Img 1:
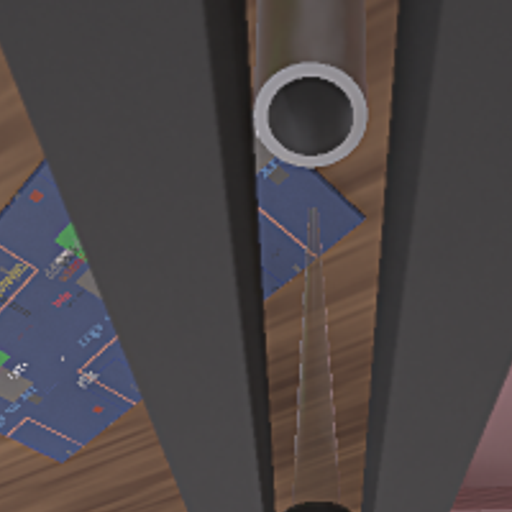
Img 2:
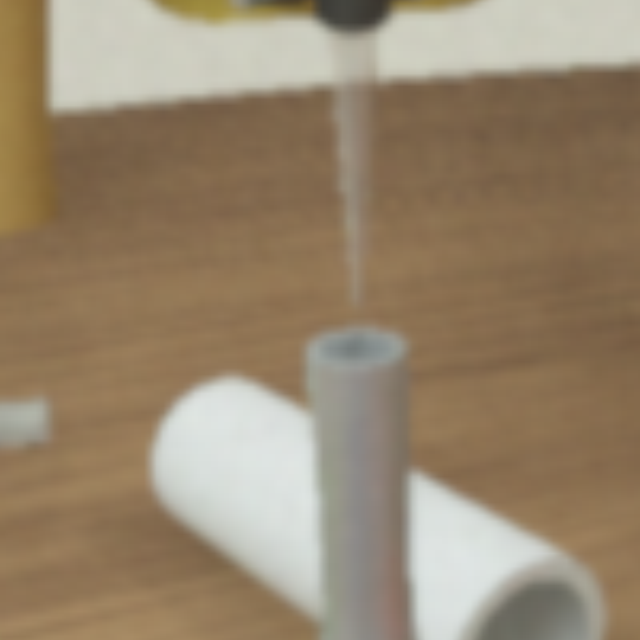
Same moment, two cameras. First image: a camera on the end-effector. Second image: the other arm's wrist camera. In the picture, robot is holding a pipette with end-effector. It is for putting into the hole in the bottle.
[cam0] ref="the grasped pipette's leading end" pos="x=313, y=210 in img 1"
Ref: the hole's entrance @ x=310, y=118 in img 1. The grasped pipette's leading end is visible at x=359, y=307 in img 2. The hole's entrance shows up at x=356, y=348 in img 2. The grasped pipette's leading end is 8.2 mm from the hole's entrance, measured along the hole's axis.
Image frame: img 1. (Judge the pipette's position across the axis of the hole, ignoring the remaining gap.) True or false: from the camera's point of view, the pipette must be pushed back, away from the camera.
False
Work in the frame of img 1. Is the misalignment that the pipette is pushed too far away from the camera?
Yes
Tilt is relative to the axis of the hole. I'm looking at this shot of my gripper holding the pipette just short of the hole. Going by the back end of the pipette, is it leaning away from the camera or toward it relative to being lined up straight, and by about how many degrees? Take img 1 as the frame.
Away from the camera, 10°
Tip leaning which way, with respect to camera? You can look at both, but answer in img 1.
Toward the camera.
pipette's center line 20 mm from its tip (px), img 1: x=315, y=360
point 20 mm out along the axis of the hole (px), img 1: x=309, y=249
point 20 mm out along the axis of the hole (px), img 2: x=350, y=209
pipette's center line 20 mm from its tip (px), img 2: x=356, y=169
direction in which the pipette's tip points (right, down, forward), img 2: [0.01, 0.81, 0.58]
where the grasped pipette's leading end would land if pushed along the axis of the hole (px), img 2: x=361, y=364
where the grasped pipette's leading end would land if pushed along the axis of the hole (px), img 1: x=313, y=160
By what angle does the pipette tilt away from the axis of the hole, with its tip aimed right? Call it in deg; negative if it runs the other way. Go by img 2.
-1
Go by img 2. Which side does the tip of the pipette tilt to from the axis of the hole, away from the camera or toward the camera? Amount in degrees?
10 deg away
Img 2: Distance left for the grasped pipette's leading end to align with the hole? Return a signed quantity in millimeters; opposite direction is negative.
0.6
